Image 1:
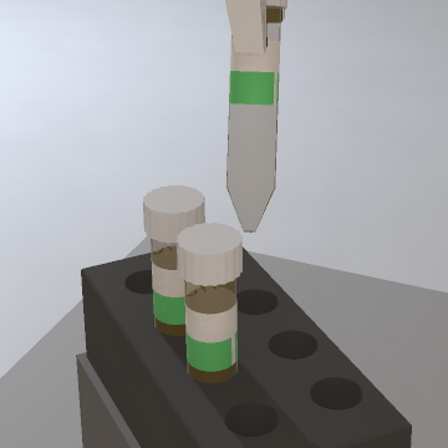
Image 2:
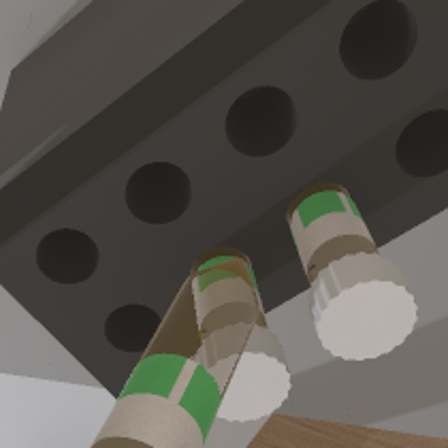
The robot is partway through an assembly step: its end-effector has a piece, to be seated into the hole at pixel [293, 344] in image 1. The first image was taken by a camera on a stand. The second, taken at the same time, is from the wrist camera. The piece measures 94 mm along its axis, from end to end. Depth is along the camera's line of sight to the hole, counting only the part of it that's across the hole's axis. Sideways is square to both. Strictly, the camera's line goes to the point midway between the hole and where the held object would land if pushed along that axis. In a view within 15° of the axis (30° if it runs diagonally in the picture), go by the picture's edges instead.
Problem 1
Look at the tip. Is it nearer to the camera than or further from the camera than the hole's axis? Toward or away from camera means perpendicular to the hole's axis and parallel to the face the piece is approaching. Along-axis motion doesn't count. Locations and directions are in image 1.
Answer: further

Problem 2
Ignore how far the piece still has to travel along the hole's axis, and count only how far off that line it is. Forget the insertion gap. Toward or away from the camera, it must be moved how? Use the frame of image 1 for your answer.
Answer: Toward the camera

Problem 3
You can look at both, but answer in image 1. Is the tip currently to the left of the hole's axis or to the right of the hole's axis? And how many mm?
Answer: left, 16.0 mm

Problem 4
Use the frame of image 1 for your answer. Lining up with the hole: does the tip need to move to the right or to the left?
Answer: right

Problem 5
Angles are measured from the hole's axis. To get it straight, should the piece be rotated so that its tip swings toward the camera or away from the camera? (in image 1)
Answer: Away from the camera

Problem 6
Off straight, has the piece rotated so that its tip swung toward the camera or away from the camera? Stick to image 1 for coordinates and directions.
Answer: Toward the camera

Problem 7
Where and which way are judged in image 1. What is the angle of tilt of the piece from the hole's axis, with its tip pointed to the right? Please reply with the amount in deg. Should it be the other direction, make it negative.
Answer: -2

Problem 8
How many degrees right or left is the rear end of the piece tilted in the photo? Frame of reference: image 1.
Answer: 2° right.
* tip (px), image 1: (249, 231)
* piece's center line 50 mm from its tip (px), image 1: (253, 94)
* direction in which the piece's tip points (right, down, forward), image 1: [-0.03, 1.00, -0.01]
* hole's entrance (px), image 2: (261, 122)
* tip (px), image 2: (237, 265)
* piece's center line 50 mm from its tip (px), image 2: (169, 402)
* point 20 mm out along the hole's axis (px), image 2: (273, 155)
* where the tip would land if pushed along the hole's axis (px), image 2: (219, 188)
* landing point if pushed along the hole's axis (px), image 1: (250, 325)
